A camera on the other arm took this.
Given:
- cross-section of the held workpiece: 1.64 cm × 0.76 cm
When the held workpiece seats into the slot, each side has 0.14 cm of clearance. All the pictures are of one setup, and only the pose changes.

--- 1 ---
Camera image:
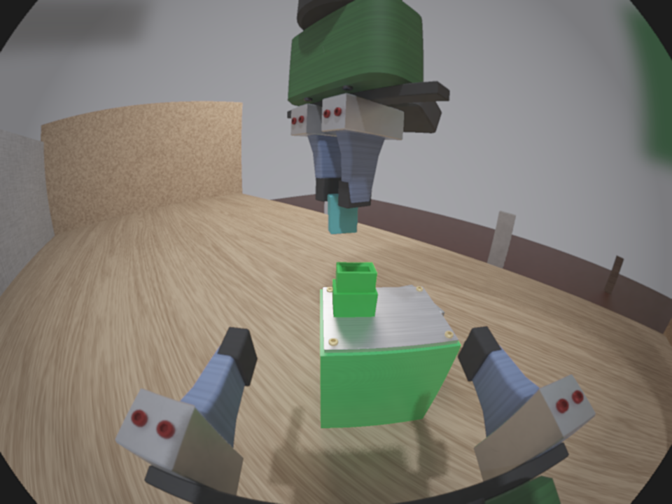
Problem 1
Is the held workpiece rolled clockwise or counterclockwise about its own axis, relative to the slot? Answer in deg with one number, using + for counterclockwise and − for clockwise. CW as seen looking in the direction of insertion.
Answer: 10
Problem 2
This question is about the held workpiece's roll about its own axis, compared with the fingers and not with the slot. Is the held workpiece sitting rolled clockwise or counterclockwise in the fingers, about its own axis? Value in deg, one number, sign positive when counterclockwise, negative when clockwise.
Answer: -26
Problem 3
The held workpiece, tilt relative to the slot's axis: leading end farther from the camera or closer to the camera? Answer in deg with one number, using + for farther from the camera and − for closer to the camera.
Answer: 0
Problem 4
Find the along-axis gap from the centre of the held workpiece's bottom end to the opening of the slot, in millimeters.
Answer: 26.0

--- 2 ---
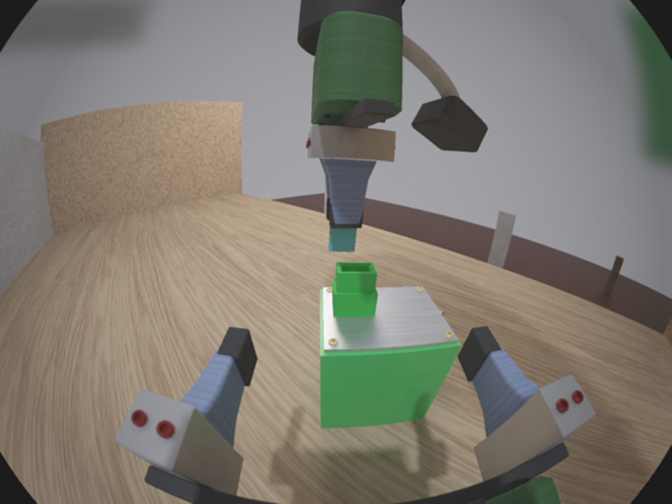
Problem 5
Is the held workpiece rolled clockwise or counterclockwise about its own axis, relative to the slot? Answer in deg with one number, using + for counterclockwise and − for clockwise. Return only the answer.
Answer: 1
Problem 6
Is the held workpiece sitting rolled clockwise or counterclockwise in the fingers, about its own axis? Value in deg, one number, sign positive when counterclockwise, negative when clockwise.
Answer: -4
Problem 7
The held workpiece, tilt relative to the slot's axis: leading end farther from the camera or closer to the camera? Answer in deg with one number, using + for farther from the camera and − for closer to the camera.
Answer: 0
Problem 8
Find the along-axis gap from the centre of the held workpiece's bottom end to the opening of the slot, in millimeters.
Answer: 12.5
